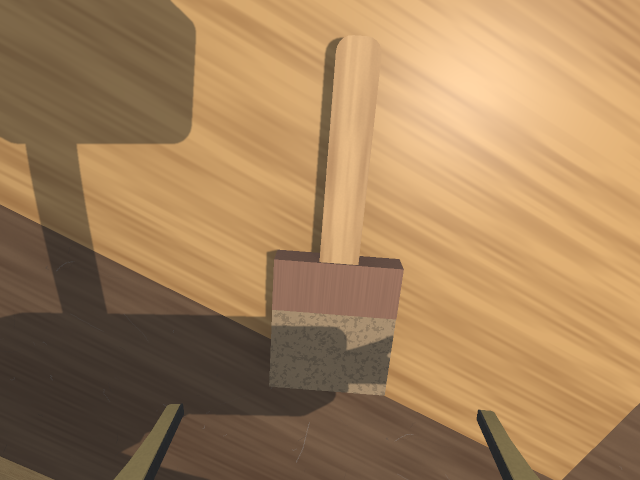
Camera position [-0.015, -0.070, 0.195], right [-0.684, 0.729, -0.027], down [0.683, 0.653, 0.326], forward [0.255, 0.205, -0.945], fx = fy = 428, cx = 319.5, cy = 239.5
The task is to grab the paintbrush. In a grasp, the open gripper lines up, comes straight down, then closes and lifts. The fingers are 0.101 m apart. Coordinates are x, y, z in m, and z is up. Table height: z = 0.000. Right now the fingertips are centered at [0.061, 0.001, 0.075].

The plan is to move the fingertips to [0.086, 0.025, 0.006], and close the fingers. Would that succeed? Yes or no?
Yes
